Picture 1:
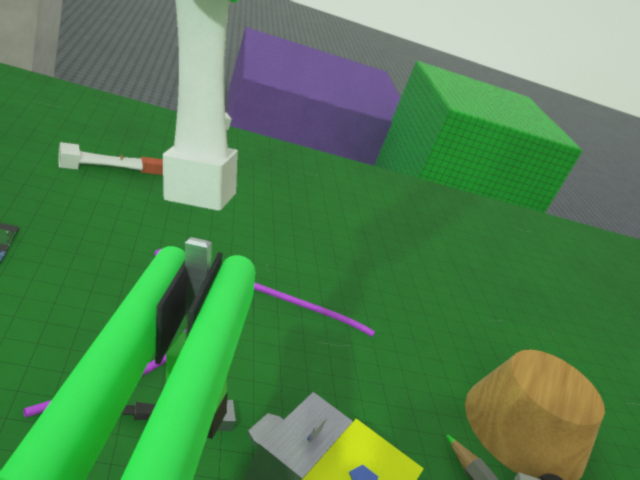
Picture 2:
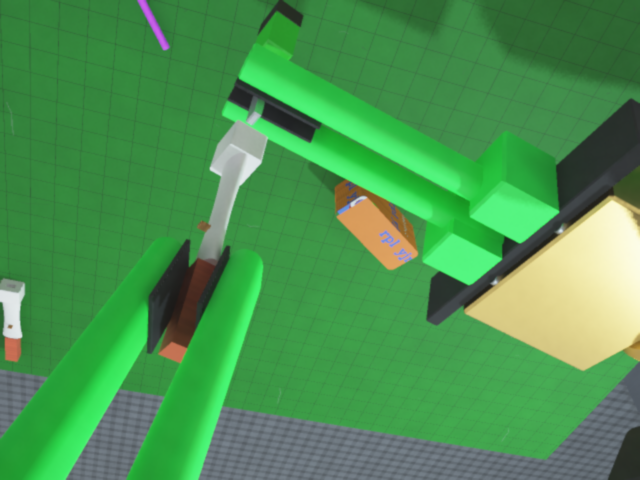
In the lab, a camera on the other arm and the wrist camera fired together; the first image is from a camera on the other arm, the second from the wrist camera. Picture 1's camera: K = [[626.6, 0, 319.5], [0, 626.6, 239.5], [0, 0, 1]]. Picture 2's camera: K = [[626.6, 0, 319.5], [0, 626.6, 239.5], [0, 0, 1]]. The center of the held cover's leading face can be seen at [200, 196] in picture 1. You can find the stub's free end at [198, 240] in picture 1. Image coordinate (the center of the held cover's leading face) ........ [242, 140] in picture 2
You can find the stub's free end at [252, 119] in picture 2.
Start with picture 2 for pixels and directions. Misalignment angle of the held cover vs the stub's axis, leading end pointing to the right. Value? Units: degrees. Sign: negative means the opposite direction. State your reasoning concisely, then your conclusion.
Leading end at [242, 140]
50 mm back along its center line: [202, 274]
If it were straight, that would be at [202, 274]
The difference has a component of 0.0 px to the left
At about 4.05 px/mm, that's 0.0 / 4.05 = 0.0 mm
Its tail end leans asin(0.0 / 50) = 0° that way
Answer: 0
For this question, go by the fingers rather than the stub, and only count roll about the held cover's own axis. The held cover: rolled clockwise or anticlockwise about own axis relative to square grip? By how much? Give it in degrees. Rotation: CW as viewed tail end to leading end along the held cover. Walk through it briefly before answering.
Across its leading end, its midline runs from [227, 132] to [257, 149]
Square in the fingers, that would run from [225, 138] to [259, 143]
So it's rolled about 29° clockwise
Answer: clockwise, 29°
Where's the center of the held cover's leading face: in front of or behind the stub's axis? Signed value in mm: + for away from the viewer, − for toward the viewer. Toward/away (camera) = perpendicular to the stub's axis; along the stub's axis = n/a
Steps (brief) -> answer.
Picture 2: leading end at [242, 140], stub at [252, 119]
Picture 1: leading end at [200, 196], stub at [198, 240]
Let g be the gap along the axis, d the offset away from picture 2's camera, and s the offset to the right in picture 2
s ≈ -1.2 mm
In picture 2 it looks 6.8 mm out along the axis: 0.67 g + 0.74 d = 6.8
In picture 1 it looks 0.5 mm across the axis (right is positive): -1.0 d - 0.09 s = 0.5
Solving: g = 10.6 mm, d = -0.4 mm
Answer: -0.4
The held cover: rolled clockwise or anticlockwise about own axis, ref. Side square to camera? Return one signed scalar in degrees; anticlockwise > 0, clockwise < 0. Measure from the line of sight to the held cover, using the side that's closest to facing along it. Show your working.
Across its leading end, its midline runs from [227, 132] to [257, 149]
Square to the camera, that would run from [225, 135] to [259, 146]
So it's rolled about 17° clockwise
Answer: -17
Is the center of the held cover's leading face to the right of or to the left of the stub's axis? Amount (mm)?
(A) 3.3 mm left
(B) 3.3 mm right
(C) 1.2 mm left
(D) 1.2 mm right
C
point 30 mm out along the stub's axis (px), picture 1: [199, 115]
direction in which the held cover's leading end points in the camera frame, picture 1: [-0.10, 0.87, 0.48]
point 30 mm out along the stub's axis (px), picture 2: [232, 189]
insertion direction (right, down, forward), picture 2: [0.12, -0.77, 0.63]
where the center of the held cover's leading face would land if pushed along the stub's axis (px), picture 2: [249, 117]
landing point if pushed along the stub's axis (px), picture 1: [200, 237]
